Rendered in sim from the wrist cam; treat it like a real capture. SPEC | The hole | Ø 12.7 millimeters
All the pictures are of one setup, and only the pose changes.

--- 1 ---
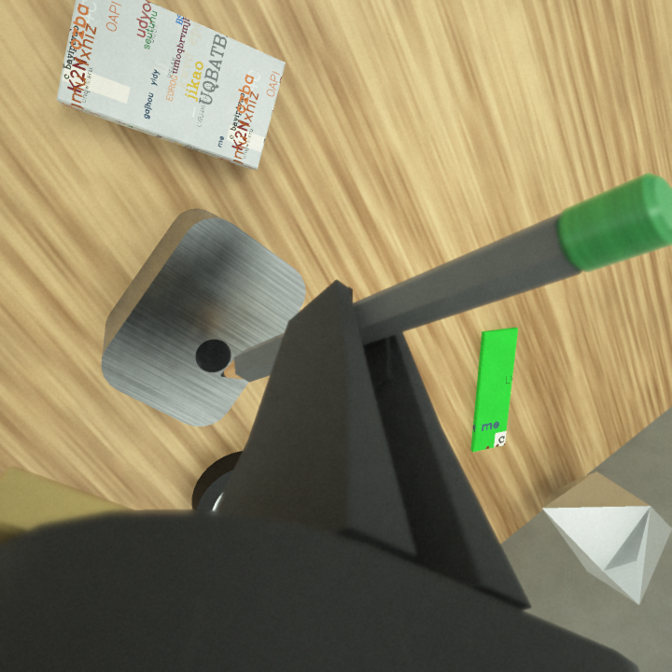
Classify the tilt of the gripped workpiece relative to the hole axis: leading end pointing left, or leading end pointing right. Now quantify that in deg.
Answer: 27° left

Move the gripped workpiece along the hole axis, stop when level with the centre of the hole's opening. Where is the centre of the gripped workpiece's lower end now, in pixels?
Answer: [214, 358]

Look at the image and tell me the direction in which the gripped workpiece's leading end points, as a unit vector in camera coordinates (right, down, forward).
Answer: [-0.61, 0.23, 0.76]

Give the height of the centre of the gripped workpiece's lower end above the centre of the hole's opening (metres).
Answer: 0.0169

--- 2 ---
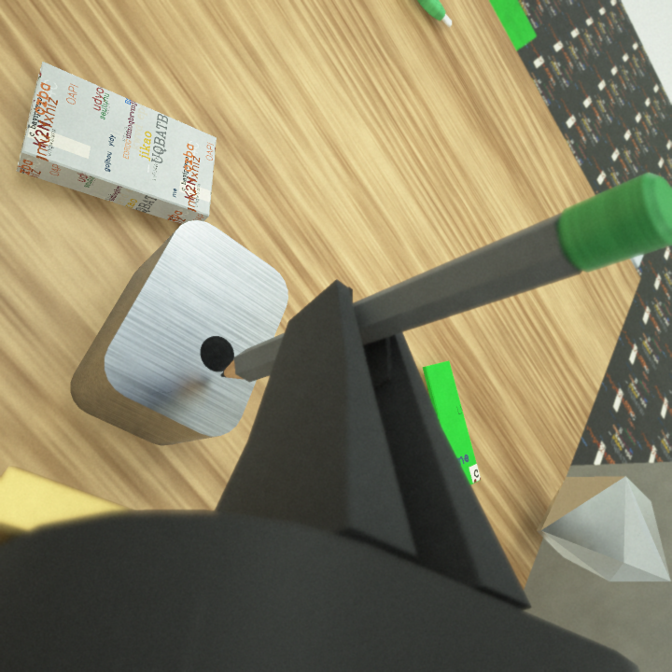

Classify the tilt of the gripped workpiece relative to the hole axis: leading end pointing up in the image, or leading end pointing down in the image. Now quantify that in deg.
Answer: 0°

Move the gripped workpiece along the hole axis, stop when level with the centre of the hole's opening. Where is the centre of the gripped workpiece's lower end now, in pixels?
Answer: [216, 377]

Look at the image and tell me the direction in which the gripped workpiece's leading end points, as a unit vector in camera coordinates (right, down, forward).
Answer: [-0.61, 0.23, 0.76]

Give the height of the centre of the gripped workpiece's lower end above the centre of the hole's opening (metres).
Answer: 0.0046

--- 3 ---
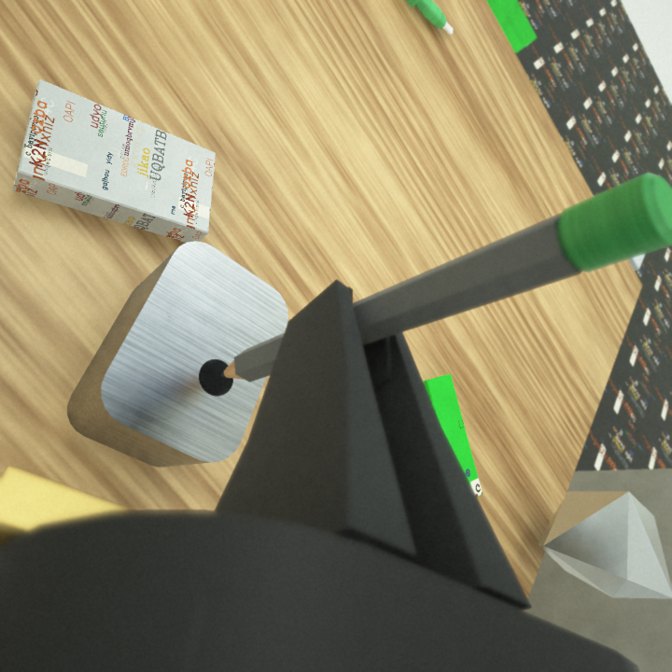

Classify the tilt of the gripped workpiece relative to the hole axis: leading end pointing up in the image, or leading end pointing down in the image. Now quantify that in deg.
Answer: 0°

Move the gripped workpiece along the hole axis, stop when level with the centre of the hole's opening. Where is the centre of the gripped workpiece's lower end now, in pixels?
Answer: [216, 377]

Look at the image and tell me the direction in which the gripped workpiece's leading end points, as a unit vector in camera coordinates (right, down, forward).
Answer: [-0.61, 0.23, 0.76]

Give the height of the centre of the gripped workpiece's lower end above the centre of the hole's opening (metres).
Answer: 0.0043

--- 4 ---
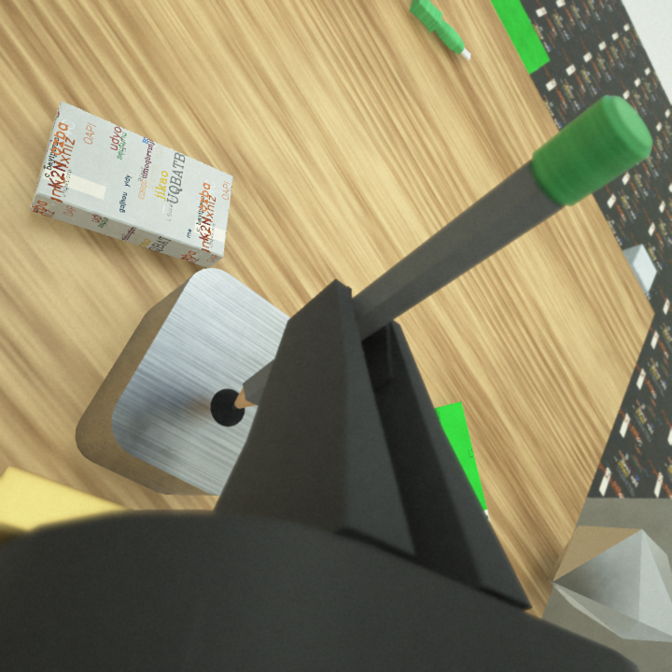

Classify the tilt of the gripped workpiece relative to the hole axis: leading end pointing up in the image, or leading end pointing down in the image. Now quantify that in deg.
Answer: 10° down

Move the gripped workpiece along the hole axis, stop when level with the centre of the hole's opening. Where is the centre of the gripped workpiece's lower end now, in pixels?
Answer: [229, 408]

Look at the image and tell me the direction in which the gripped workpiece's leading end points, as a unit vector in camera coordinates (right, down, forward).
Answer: [-0.55, 0.40, 0.74]

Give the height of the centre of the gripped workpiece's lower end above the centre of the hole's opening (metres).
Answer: 0.0029

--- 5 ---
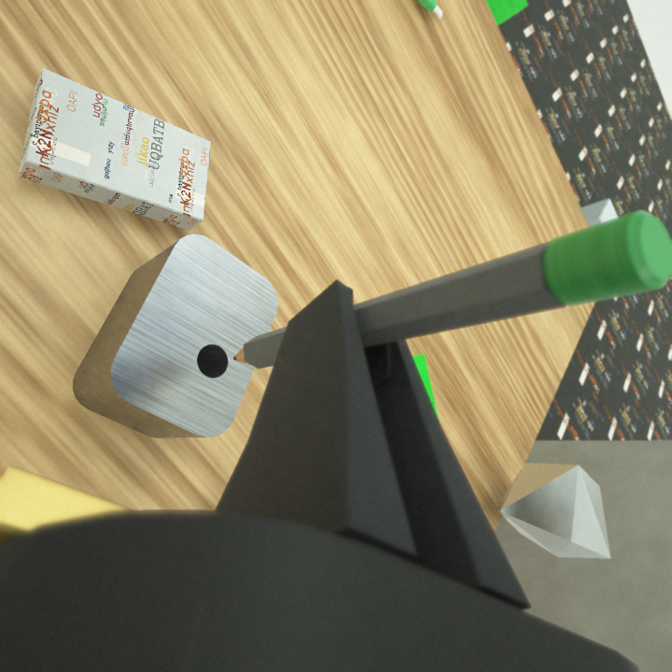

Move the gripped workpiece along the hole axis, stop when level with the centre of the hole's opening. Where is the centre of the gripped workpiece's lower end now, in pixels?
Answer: [206, 365]

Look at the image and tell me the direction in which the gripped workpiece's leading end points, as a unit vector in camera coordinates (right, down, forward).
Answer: [-0.55, 0.15, 0.82]

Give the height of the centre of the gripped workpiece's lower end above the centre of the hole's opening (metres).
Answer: 0.0204

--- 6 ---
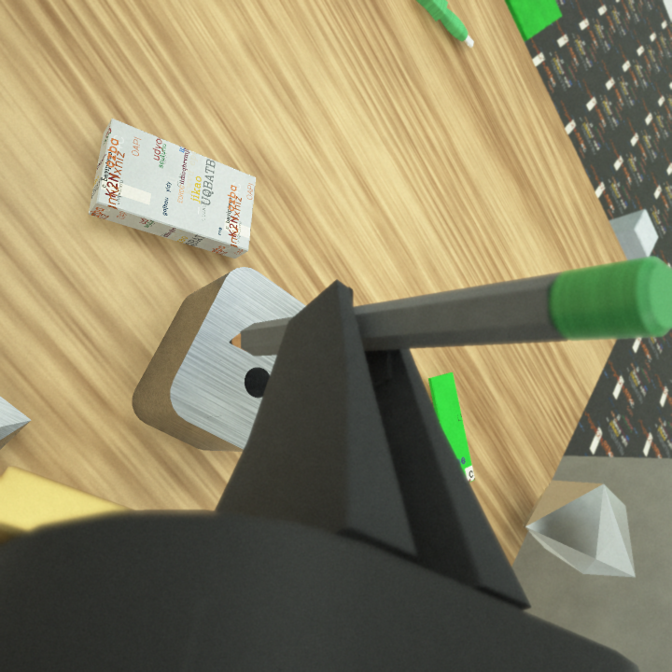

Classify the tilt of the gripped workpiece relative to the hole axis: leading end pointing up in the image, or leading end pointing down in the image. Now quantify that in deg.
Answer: 5° up

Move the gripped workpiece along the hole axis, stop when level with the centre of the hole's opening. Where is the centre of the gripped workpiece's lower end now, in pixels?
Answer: [196, 353]

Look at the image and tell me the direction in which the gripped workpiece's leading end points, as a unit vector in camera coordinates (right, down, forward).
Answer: [-0.57, 0.06, 0.82]

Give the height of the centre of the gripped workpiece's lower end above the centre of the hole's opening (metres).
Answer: 0.0291

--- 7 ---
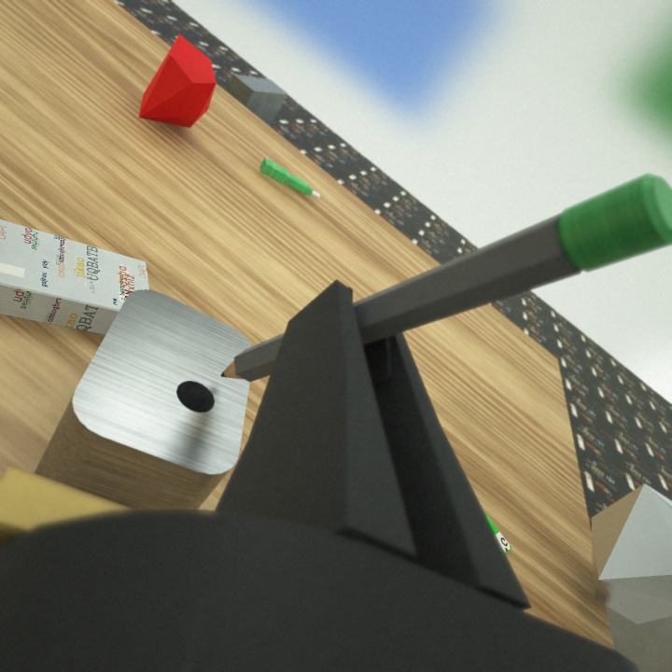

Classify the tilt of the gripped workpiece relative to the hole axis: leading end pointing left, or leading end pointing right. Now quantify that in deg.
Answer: 15° left

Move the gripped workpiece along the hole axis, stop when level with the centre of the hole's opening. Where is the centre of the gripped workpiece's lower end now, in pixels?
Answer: [218, 380]

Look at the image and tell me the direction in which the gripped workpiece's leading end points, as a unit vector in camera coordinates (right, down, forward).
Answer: [-0.61, 0.23, 0.76]

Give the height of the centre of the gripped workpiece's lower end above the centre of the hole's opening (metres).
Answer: 0.0029

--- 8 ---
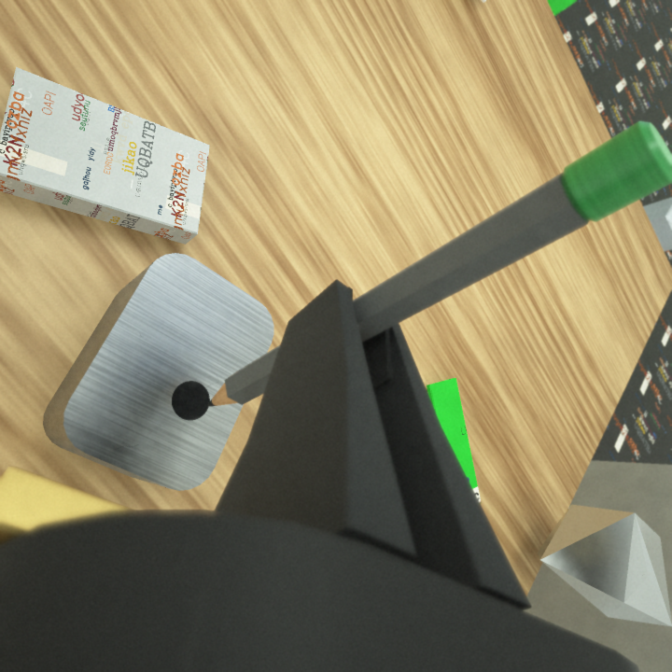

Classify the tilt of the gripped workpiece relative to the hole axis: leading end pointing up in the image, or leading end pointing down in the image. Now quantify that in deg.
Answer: 14° down

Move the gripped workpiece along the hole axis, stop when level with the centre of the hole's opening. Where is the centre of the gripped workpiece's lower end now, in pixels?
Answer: [203, 405]

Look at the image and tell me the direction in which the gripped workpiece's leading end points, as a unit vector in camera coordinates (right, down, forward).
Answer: [-0.65, 0.37, 0.66]

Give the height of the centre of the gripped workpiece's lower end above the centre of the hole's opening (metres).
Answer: 0.0050
